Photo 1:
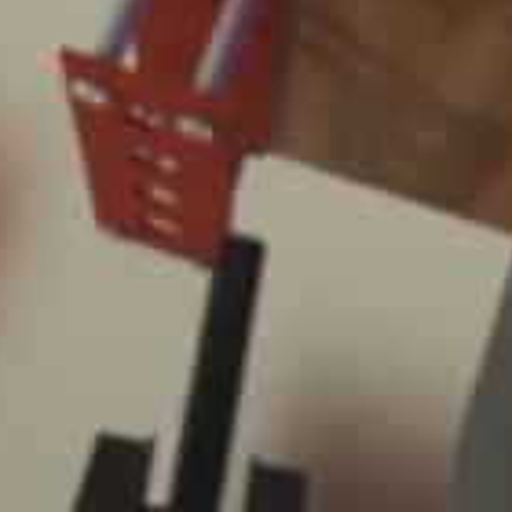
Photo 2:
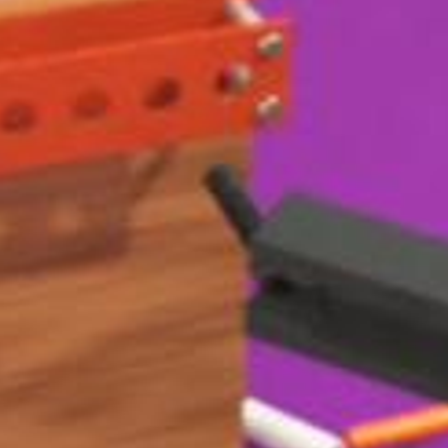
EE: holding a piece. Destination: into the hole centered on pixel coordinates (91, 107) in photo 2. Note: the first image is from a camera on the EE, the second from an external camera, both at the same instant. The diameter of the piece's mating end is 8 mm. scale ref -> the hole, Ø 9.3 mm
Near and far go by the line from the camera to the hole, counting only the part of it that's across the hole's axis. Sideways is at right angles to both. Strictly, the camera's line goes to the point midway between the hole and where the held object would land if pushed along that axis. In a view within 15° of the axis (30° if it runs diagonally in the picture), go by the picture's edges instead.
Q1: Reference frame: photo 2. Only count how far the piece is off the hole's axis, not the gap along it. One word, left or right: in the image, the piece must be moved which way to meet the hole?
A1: left
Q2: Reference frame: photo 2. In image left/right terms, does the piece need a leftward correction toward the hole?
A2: Yes
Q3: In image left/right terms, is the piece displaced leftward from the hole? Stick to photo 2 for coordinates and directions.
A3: No
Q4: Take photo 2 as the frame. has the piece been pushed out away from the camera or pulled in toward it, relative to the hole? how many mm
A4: pushed out away from the camera, 30.3 mm
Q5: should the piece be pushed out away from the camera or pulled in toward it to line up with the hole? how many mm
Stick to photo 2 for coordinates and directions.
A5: pulled in toward the camera, 30.3 mm
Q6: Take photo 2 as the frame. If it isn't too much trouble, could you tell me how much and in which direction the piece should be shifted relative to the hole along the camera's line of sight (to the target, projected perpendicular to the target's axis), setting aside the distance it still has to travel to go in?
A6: 30.3 mm toward the camera
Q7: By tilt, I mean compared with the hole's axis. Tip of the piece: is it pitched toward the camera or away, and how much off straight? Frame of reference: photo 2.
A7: Toward, 7°
